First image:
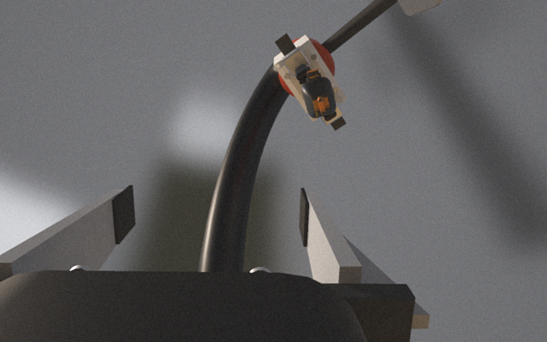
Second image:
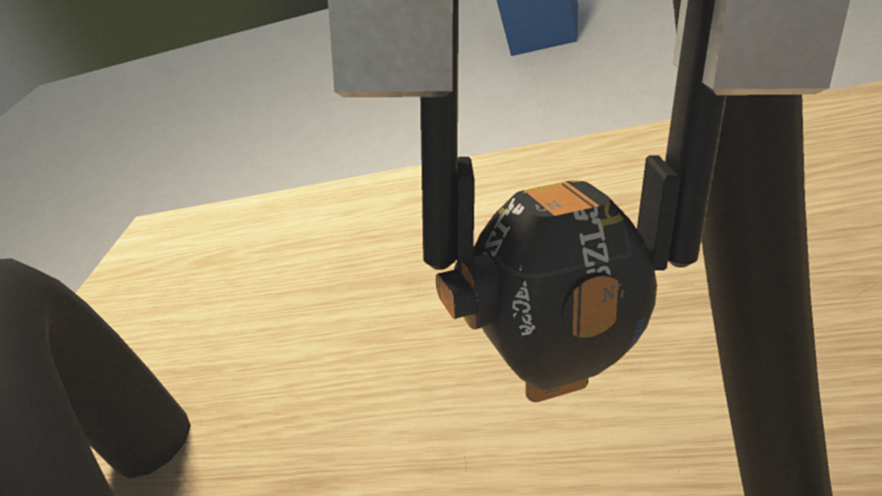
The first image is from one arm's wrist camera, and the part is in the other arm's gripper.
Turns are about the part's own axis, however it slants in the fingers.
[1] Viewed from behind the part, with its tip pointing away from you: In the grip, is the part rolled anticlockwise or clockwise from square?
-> anticlockwise

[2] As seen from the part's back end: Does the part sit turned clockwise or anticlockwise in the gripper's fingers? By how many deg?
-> 18.7° anticlockwise
